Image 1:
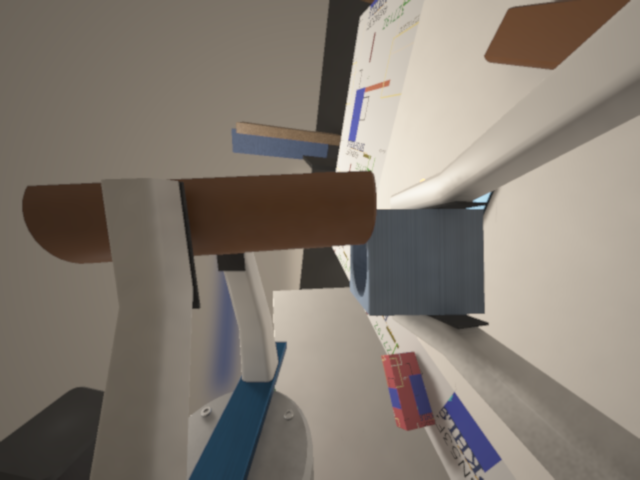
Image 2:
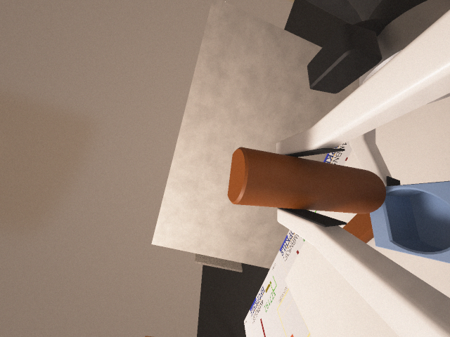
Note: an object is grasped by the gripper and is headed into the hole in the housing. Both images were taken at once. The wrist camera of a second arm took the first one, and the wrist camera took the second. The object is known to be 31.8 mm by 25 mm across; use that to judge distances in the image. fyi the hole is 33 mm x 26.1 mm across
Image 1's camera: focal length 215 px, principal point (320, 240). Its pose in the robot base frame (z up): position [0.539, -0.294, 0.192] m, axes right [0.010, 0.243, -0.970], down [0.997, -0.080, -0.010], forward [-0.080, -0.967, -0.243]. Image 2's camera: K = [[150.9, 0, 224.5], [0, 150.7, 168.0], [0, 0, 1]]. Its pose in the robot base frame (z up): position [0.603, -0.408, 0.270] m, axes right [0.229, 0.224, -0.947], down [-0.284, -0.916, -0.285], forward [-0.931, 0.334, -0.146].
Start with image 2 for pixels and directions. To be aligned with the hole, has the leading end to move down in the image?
yes

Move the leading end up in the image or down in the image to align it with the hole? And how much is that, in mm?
15.5 mm down

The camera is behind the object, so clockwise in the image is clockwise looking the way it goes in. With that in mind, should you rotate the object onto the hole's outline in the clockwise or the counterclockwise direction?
Rotate it in the counterclockwise direction.
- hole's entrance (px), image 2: (408, 218)
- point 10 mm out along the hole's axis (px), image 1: (334, 258)
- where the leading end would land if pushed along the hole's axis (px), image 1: (366, 200)
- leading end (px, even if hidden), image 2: (358, 191)
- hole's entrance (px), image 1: (357, 258)
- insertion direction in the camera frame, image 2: [0.97, 0.09, 0.21]
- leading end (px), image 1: (363, 200)
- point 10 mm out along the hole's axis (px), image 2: (395, 218)

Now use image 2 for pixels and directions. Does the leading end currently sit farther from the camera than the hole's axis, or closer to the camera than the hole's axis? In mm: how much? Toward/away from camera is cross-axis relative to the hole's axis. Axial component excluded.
23.3 mm farther

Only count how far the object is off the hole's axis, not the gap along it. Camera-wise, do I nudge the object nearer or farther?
nearer
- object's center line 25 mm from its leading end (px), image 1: (294, 204)

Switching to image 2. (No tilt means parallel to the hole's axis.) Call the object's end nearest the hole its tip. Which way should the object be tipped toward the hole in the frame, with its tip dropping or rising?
rising

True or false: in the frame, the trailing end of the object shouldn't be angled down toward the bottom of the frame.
False
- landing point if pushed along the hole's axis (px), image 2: (360, 191)

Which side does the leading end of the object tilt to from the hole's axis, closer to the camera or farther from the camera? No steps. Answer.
farther

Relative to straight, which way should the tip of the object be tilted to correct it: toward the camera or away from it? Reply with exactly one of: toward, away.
toward
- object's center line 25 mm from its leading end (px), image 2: (332, 187)

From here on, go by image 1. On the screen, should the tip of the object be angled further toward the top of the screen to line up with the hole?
No

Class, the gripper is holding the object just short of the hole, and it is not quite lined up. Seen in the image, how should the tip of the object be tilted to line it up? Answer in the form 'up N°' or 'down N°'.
down 3°
